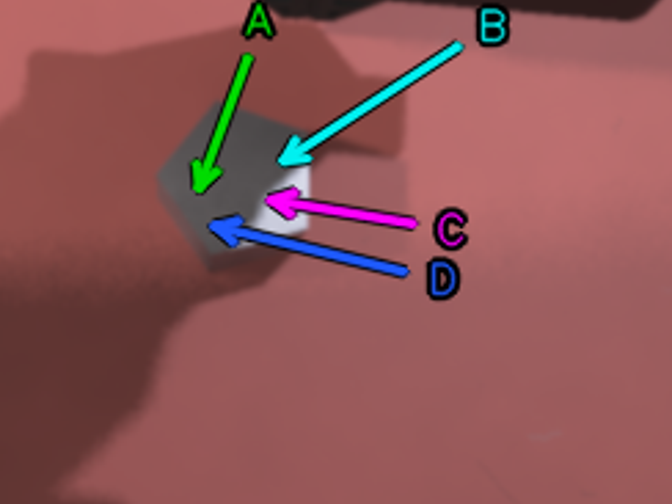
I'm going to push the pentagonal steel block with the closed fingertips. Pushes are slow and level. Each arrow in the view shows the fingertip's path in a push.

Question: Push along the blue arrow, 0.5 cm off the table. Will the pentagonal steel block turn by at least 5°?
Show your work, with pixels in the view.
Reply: The push goes from (404, 271) to (214, 226).
In the view, it goes mostly left.
The center of mass is at (237, 189). Projected to the push's height, it's at (236, 196).
The push's line passes below the center of mass.
Pushing left, below the center of mass, turns it clockwise.
Answer: Yes.
